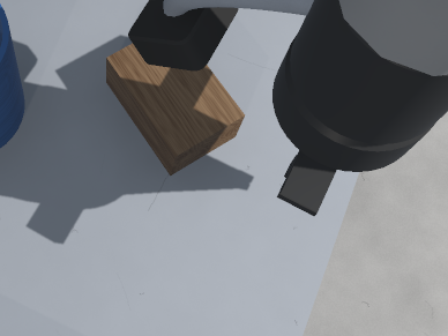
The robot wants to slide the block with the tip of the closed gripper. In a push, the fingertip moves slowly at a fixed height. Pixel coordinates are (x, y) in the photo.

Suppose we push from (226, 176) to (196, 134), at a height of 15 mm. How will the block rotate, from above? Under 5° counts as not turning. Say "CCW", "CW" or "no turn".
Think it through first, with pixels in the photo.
In the photo, it goes mostly up.
The center of mass is at (171, 97).
The push's line passes through the center of mass.
Pushing up, through the center of mass, slides it with almost no turn.
Answer: no turn
